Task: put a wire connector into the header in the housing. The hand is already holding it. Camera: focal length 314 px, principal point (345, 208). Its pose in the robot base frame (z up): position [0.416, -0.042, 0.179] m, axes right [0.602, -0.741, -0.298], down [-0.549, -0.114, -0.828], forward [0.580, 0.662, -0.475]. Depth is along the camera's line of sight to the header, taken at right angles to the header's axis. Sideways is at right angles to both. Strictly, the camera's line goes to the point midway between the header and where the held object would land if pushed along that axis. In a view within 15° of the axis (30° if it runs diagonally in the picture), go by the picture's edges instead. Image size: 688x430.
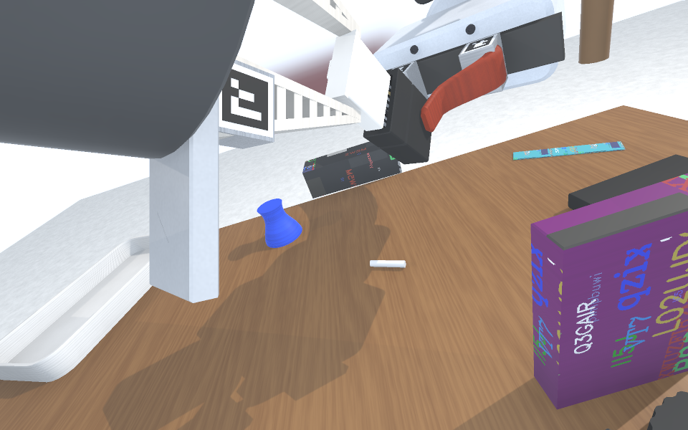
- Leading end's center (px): (378, 103)
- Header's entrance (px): (380, 102)
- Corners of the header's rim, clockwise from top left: (375, 79), (392, 73), (385, 127), (367, 131)
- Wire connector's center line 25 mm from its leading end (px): (343, 68)
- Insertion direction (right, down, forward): [0.63, 0.23, 0.74]
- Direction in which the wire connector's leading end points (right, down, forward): [0.57, 0.25, 0.78]
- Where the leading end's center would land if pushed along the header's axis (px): (382, 107)

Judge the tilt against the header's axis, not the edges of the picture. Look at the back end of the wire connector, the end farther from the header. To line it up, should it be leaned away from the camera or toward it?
Away

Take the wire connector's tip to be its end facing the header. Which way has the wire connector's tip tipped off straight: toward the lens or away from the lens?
Away from the lens, by 2°.

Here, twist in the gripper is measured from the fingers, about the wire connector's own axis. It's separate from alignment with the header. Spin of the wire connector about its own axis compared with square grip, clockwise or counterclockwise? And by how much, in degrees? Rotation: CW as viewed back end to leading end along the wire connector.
Clockwise, 1 deg

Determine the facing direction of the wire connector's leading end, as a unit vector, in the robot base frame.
[0.66, 0.07, -0.75]

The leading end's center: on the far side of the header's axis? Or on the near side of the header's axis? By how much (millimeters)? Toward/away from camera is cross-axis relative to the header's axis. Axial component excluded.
Near side, 2.9 mm

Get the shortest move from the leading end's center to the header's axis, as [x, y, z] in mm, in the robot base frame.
[1.8, 1.8, 1.7]

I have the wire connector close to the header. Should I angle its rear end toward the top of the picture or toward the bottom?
Bottom

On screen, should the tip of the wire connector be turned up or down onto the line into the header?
up
